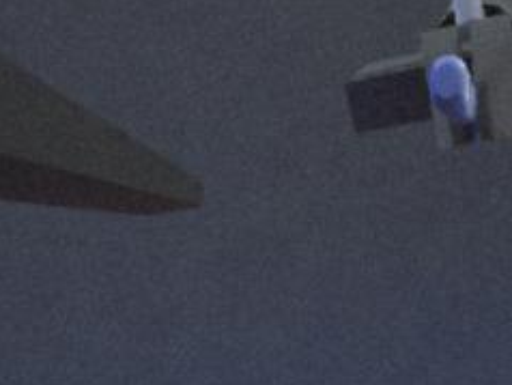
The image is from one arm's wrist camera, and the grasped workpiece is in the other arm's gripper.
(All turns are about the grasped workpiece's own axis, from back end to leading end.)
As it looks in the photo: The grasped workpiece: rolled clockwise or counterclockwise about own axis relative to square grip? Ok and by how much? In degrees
clockwise, 11.8°
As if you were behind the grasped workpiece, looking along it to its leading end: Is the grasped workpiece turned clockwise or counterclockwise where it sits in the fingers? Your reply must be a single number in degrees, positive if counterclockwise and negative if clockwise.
11.8
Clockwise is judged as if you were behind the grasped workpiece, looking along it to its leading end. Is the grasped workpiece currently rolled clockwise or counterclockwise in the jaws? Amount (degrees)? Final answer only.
counterclockwise, 11.8°
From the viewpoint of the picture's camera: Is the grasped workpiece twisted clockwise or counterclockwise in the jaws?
clockwise
